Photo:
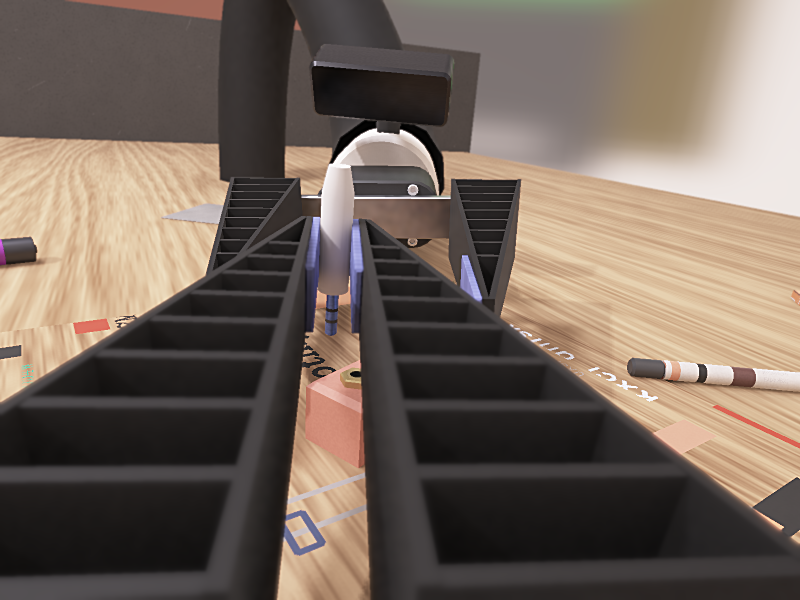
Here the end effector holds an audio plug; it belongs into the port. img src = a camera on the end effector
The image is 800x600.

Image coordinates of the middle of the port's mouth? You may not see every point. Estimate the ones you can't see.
x=357, y=374

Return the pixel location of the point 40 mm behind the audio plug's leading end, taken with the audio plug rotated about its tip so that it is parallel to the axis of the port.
x=334, y=196

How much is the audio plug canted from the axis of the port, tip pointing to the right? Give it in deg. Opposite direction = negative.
-1

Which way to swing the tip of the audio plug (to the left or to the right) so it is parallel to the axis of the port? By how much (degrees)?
right, 1°

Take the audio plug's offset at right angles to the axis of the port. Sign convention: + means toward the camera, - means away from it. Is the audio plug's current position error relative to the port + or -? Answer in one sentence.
The error is -.

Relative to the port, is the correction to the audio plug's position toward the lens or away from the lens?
Toward the lens

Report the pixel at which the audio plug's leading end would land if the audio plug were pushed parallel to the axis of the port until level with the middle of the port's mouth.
x=329, y=371

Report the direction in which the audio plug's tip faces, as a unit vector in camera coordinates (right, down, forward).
[-0.10, 0.92, 0.39]

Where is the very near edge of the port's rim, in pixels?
x=357, y=377

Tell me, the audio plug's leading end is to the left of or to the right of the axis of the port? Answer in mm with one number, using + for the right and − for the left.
-8

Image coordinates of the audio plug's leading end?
x=330, y=333

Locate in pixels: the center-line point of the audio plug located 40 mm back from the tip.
x=338, y=198

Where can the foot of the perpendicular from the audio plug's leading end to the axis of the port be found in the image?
x=358, y=337

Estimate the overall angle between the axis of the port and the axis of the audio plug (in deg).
4°
